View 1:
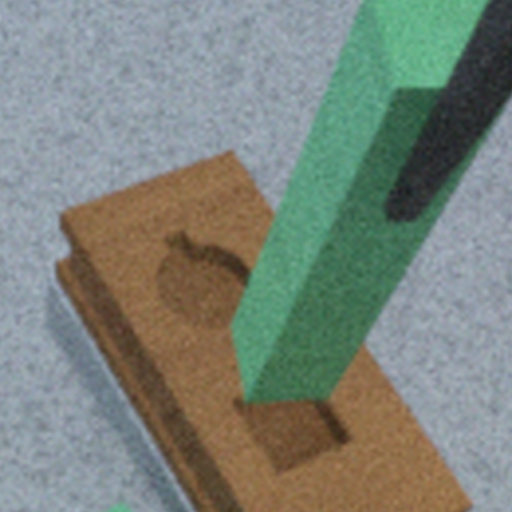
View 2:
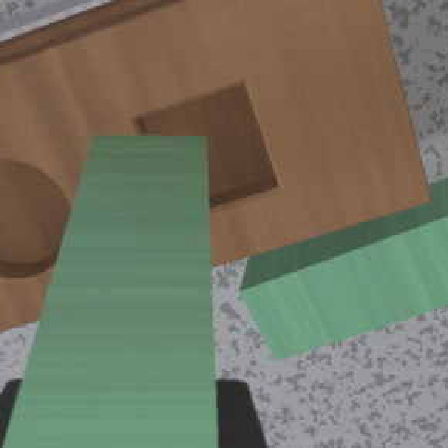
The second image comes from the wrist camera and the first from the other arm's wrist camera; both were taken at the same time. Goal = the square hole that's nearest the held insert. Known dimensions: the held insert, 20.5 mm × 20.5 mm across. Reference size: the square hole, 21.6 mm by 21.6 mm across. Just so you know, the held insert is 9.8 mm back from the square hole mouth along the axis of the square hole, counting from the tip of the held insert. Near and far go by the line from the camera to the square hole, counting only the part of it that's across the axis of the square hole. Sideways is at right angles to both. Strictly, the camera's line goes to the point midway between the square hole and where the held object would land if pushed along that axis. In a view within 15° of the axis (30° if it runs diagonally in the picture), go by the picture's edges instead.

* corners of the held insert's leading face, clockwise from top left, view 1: (230, 326), (312, 321), (329, 397), (246, 403)
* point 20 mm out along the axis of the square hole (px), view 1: (313, 376)
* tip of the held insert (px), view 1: (280, 362)
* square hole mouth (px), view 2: (208, 155)

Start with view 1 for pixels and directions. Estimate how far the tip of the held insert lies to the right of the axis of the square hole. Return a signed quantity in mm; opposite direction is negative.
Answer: -8.5

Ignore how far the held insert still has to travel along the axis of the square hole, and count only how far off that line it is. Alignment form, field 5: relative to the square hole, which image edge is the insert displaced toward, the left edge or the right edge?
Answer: Left edge
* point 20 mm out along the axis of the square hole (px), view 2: (205, 193)
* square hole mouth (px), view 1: (293, 420)

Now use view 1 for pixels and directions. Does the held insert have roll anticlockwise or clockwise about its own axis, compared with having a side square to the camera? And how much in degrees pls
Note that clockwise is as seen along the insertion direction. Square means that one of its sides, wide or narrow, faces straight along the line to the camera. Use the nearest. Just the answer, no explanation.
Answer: anticlockwise, 34°

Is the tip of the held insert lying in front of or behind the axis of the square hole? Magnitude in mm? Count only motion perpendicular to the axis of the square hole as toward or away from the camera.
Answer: behind, 7.0 mm

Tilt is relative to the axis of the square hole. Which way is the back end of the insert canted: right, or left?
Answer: It's canted right.

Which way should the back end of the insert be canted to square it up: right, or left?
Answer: It should be canted left.
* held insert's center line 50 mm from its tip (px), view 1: (343, 234)

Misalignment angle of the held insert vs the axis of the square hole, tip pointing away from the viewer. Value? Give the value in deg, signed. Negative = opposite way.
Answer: 1
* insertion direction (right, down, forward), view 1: [-0.12, 0.39, 0.91]
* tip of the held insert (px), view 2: (150, 189)
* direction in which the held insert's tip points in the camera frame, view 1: [-0.14, 0.36, 0.92]
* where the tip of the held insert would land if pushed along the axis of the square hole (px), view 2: (154, 171)

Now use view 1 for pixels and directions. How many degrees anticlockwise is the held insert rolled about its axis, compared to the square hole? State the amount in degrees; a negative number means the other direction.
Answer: -20

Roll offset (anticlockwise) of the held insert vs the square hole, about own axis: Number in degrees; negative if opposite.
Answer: -20
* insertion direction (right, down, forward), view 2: [0.05, -0.49, 0.87]
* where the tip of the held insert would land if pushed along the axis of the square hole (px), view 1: (271, 383)
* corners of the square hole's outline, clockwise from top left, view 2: (135, 120), (244, 83), (279, 188), (174, 221)

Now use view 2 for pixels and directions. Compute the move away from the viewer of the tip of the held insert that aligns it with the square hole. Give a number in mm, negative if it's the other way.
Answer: -4.9

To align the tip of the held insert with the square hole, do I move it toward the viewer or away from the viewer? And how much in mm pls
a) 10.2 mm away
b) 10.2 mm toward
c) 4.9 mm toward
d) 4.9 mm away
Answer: c
